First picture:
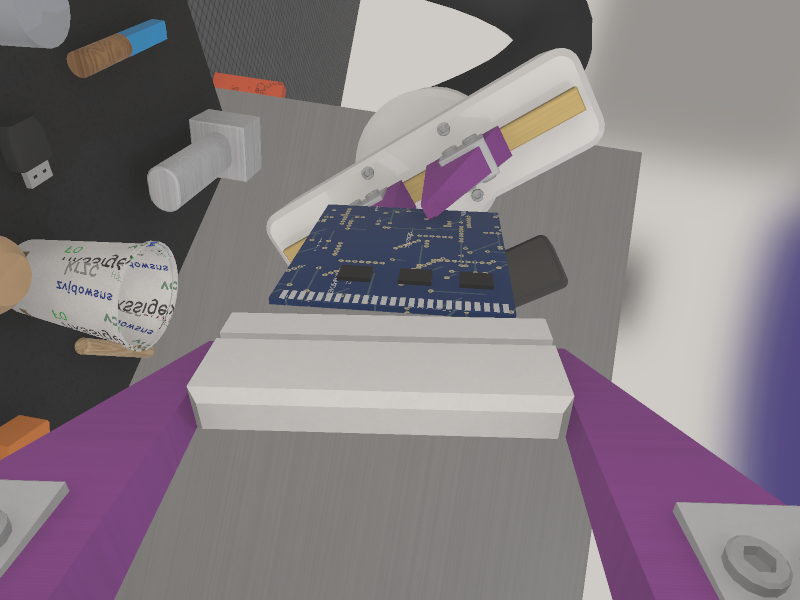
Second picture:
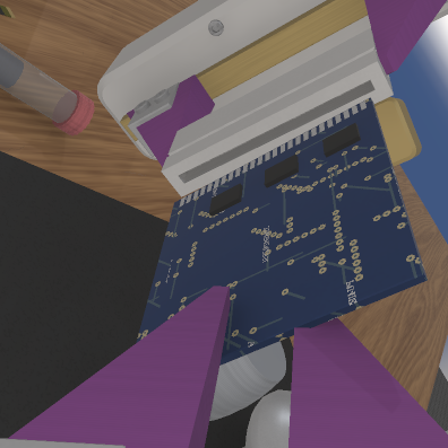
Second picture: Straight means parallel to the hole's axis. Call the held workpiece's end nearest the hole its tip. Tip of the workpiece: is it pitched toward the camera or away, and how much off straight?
Away, 2°

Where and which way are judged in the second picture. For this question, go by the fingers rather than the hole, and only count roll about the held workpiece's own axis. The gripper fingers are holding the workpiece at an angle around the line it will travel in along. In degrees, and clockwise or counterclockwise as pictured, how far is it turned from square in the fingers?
31 degrees, counterclockwise

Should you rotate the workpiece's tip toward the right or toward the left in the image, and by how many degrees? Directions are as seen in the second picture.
Toward the right, 3°
